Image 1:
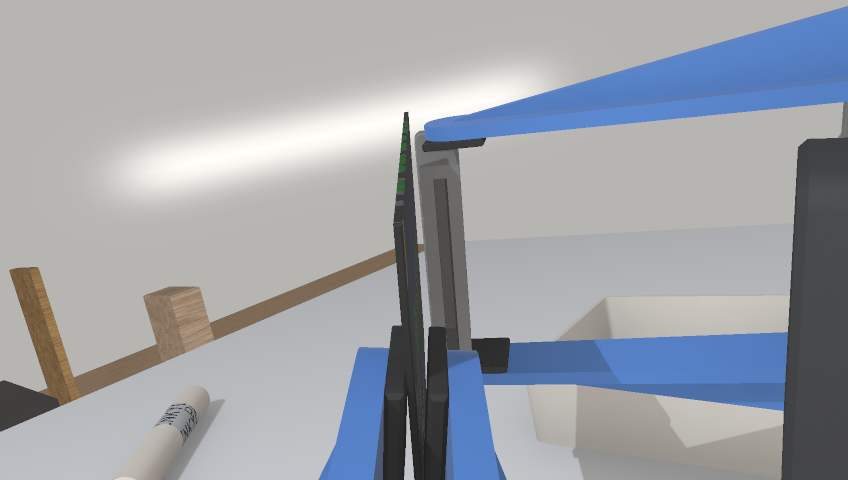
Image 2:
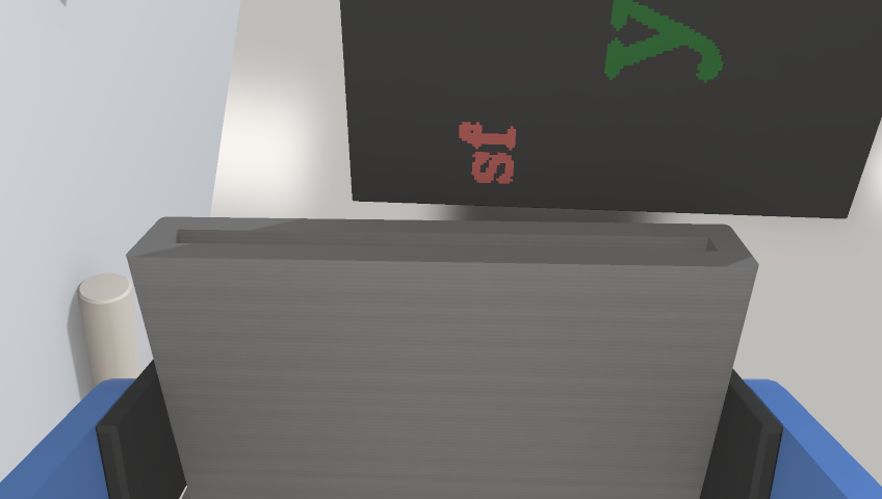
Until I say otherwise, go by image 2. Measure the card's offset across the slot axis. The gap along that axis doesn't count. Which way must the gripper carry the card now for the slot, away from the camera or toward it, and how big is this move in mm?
Toward the camera, 8.2 mm.

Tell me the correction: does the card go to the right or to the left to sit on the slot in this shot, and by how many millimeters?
To the left, 16.4 millimeters

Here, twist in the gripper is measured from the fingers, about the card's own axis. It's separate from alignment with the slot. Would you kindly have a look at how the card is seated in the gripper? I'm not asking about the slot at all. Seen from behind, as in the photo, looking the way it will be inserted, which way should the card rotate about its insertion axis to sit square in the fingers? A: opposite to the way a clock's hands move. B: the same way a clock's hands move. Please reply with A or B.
B

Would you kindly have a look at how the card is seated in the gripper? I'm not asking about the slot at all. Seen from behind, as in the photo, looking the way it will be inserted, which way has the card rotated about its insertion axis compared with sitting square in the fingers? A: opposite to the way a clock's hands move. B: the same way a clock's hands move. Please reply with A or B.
A
